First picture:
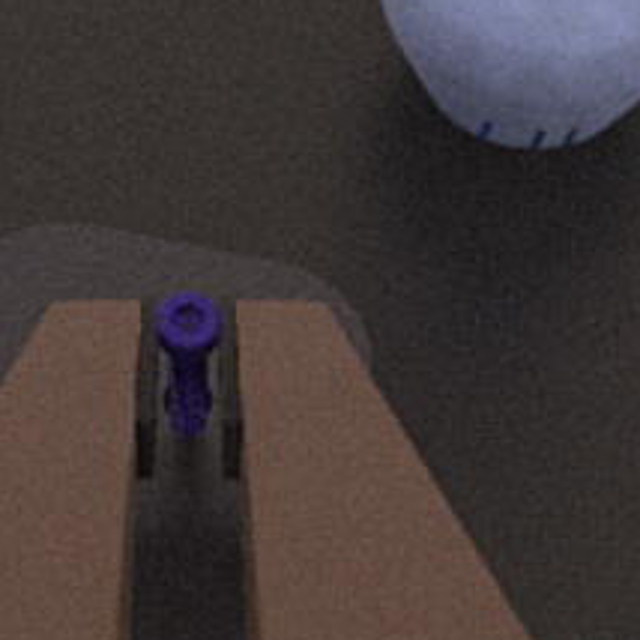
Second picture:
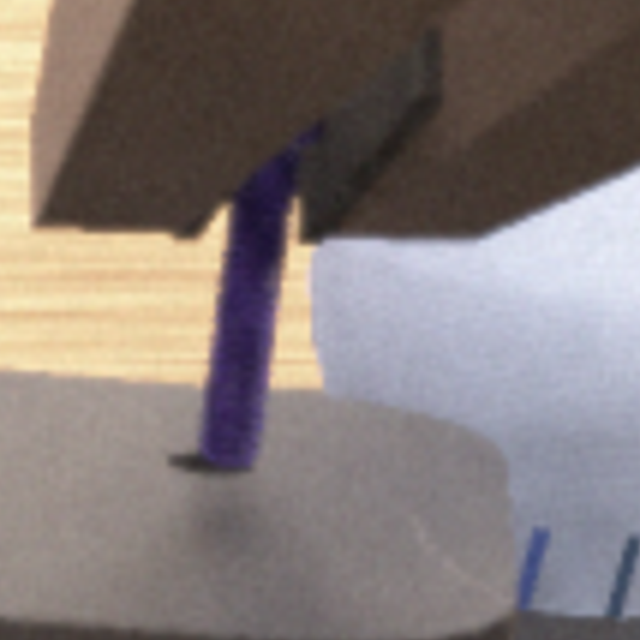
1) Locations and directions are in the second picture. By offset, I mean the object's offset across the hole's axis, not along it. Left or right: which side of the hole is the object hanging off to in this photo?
right

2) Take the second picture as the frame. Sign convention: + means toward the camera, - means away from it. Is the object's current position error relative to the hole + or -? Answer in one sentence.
The error is +.

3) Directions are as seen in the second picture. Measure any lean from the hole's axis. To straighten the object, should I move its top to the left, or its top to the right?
Top to the left

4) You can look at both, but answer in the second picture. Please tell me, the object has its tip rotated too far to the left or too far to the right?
Too far to the left.

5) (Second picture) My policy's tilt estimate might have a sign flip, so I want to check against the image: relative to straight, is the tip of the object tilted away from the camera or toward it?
The tip is tilted away from the camera.

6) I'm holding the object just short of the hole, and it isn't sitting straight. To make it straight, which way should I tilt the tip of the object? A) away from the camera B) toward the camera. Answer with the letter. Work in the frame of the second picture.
B

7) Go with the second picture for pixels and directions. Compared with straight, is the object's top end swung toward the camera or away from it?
The top end is swung toward the camera.
